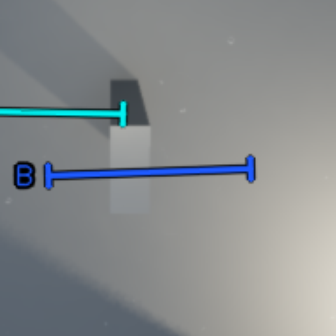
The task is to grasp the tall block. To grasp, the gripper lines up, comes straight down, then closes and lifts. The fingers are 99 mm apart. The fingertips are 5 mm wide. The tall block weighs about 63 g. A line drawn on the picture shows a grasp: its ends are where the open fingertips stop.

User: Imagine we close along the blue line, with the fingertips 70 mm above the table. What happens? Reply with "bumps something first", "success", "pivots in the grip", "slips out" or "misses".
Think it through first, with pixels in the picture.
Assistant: Open fingertips: (48, 175) and (250, 168)
Way in: clear.
The fingers overlap it by 45 mm from their tips.
Width at the pads: 20 mm
Once gripped, the pads press on it head-on.
Weight: about 63 g
Center of mass: (126, 135), 17 mm horizontally from the middle of where it's gripped
The pads can hold that.
Answer: success
